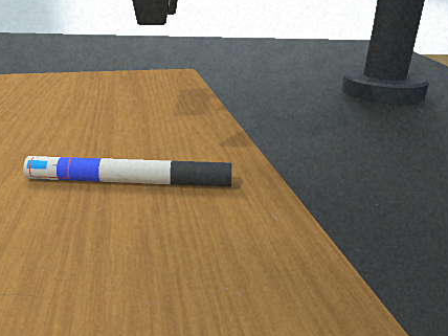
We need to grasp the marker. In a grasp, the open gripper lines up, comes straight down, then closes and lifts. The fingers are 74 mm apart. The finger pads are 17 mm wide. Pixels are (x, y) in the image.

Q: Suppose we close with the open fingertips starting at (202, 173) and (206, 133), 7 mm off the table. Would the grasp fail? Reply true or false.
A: true
